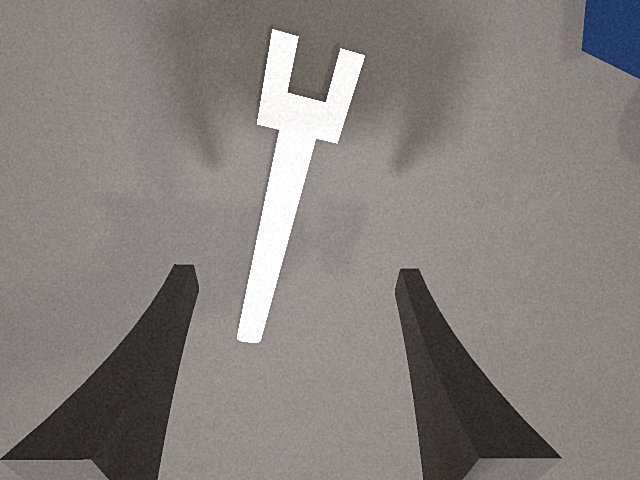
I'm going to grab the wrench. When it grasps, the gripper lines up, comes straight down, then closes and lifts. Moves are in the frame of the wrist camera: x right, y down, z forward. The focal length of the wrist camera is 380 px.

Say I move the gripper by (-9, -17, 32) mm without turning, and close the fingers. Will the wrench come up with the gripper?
No

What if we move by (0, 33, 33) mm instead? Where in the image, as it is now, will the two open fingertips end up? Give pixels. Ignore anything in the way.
(220, 342) and (382, 344)

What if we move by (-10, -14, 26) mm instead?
(192, 239) and (361, 242)

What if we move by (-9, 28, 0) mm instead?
(170, 351) and (372, 353)
